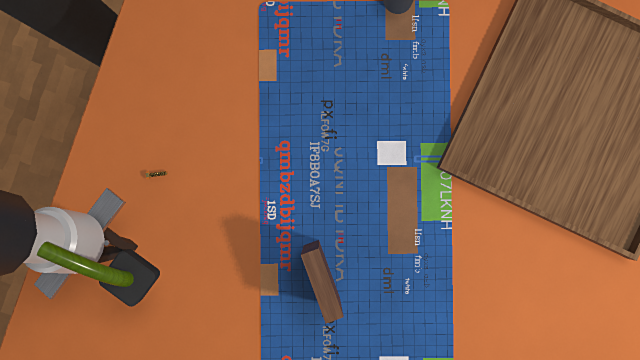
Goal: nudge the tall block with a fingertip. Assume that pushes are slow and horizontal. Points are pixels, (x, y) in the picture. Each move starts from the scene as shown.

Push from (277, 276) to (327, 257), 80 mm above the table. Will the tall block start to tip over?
Yes

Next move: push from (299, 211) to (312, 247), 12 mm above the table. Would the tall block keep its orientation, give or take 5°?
Yes.

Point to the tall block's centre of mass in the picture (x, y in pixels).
(321, 278)
